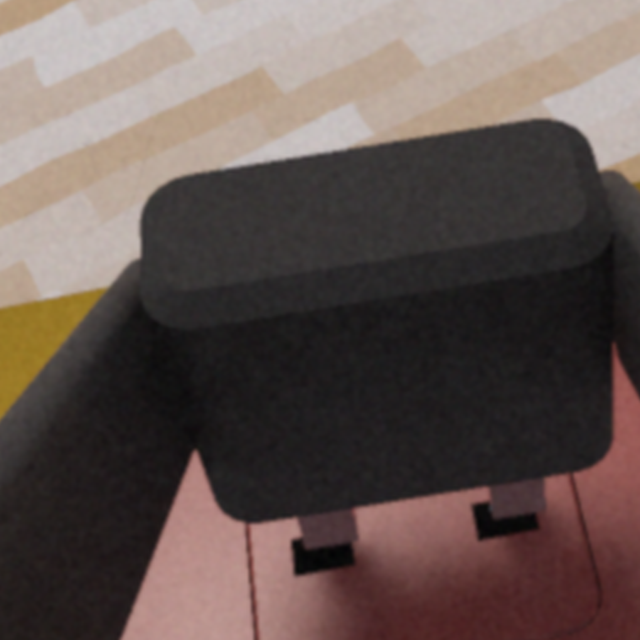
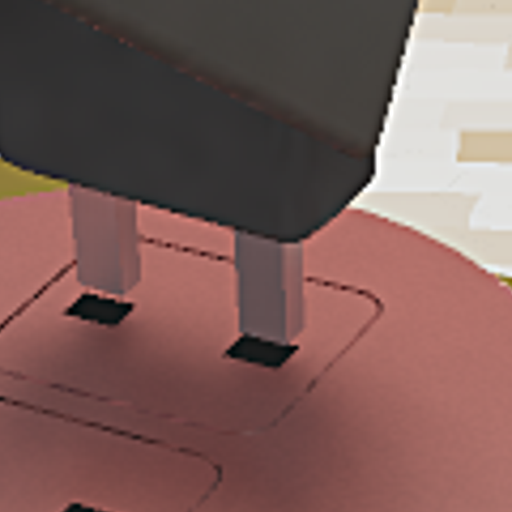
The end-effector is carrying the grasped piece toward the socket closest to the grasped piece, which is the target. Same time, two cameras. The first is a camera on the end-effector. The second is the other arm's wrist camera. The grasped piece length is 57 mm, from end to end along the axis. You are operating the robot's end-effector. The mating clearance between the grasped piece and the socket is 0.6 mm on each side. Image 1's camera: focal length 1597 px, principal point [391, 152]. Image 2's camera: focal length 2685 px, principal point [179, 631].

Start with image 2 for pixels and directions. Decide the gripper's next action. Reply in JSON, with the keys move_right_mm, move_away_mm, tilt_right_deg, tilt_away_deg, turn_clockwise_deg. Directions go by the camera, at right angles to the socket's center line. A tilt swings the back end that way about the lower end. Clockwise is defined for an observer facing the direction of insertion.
{"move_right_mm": -1.5, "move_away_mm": 0.8, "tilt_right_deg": -1, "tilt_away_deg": 2, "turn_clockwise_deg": -1}
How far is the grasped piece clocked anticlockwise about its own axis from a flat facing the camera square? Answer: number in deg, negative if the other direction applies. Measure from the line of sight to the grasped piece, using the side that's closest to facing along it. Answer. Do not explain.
-34
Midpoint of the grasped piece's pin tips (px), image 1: [424, 516]
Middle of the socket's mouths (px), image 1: [413, 534]
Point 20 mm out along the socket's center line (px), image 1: [389, 443]
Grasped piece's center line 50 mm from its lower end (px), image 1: [376, 248]
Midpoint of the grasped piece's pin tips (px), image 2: [190, 309]
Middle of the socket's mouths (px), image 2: [179, 330]
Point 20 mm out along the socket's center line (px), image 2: [163, 177]
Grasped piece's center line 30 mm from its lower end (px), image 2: [173, 75]
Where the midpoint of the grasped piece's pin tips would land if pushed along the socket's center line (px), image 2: [192, 332]
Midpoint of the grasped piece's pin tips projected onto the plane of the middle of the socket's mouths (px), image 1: [427, 530]
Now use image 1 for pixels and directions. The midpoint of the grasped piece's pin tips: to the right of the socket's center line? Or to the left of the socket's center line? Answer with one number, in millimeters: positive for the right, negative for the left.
1.7
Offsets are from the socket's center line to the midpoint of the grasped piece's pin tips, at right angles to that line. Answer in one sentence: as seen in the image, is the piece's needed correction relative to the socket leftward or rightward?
Its needed correction is leftward.
